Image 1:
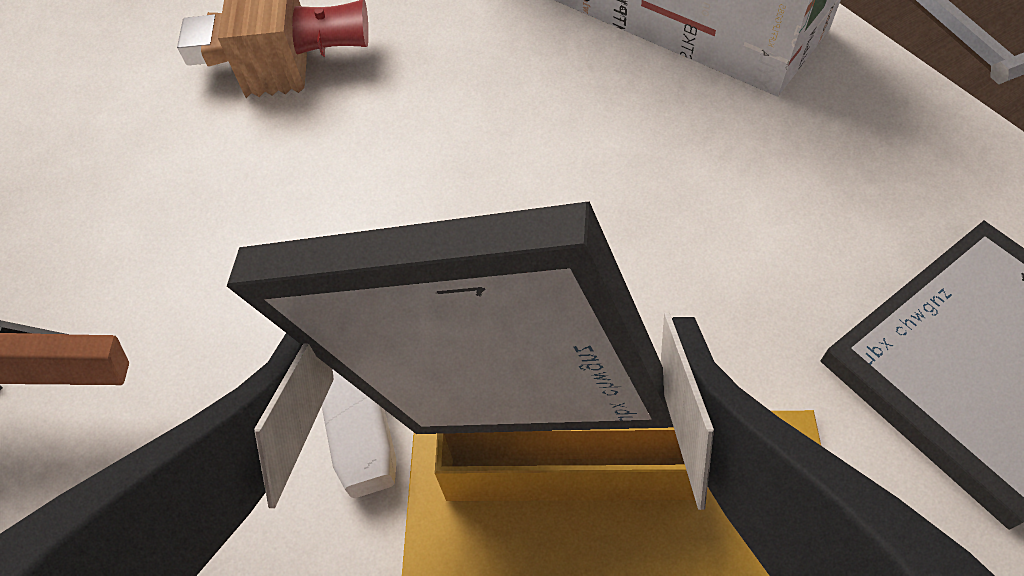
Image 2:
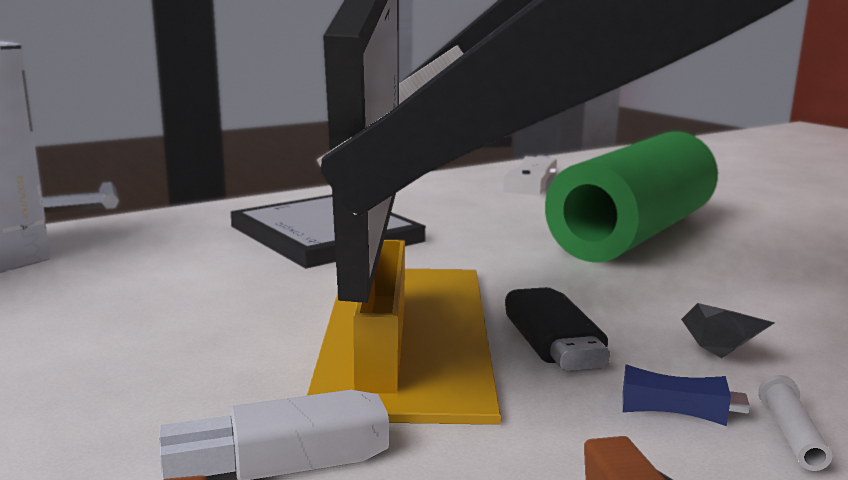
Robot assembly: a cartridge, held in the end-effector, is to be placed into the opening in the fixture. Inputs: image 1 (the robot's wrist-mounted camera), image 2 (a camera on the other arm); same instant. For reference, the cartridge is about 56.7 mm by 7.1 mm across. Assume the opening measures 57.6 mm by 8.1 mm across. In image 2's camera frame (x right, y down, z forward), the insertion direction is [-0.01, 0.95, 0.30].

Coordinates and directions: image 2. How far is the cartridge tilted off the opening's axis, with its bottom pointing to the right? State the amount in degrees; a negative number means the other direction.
1
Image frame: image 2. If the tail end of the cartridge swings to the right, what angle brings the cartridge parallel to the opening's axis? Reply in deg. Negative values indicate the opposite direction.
1
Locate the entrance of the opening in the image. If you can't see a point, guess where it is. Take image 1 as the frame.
(570, 447)
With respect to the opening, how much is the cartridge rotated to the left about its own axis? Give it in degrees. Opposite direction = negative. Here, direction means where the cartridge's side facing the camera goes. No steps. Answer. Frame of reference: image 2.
6
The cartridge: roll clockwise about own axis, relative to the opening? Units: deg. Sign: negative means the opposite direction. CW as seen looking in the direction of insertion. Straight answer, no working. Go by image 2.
6
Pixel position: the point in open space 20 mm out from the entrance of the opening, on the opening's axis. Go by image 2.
(382, 204)
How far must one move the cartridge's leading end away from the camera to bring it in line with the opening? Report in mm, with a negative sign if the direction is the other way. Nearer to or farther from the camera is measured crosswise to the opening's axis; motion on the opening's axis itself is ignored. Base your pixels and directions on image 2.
6.5
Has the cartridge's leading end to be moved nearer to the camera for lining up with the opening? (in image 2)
no
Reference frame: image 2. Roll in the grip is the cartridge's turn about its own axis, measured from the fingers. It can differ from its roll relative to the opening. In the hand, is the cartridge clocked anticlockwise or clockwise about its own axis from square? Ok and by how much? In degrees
clockwise, 5 deg
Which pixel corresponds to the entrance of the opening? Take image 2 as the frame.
(382, 272)
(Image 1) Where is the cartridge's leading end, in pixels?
(539, 415)
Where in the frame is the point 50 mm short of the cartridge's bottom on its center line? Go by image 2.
(367, 59)
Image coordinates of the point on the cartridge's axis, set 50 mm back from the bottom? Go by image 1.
(441, 301)
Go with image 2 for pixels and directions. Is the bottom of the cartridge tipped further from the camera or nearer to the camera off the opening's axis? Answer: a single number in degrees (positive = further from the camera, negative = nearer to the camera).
17
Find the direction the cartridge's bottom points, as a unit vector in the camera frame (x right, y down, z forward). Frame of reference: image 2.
[-0.02, 0.82, 0.57]
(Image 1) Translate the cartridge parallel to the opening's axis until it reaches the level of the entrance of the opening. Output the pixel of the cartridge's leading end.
(540, 437)
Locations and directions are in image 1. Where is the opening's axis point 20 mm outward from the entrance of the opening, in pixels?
(572, 412)
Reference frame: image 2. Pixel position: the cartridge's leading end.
(371, 236)
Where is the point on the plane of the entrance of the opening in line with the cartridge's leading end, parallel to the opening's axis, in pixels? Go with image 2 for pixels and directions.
(372, 281)
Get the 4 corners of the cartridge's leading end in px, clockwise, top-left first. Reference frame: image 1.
(421, 404), (674, 394), (675, 428), (416, 434)
